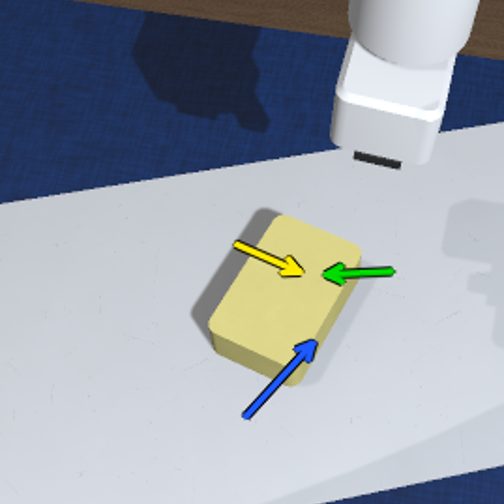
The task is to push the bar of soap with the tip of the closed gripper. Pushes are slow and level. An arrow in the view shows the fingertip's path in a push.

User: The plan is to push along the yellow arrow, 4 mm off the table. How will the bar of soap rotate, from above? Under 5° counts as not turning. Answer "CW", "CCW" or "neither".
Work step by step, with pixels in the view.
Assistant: The push goes from (236, 244) to (299, 271).
In the view, it goes mostly right.
The center of mass is at (287, 298). Projected to the push's height, it's at (287, 306).
The push's line passes above the center of mass.
Pushing right, above the center of mass, turns it clockwise.
Answer: CW
